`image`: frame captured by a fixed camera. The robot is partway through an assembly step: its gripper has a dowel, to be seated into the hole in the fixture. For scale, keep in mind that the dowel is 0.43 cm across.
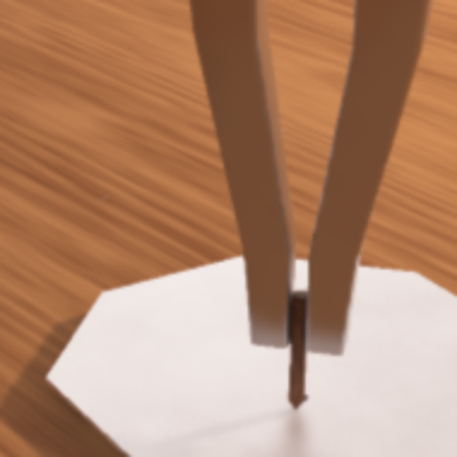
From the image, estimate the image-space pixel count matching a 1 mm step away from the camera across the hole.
1.9
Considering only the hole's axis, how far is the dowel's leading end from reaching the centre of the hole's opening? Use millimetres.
0.2 mm
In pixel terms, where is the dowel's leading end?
[295, 408]
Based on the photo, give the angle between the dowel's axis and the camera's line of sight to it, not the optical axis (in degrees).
59 degrees
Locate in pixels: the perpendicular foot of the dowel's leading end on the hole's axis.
[298, 397]
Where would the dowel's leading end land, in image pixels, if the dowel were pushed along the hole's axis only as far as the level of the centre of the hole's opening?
[295, 409]
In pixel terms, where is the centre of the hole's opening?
[298, 397]
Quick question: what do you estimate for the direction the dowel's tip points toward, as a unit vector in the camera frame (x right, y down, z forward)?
[-0.02, 0.83, 0.56]
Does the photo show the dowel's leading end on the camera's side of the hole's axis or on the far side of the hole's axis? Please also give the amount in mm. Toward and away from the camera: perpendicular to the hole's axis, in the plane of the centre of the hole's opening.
camera's side, 6.0 mm
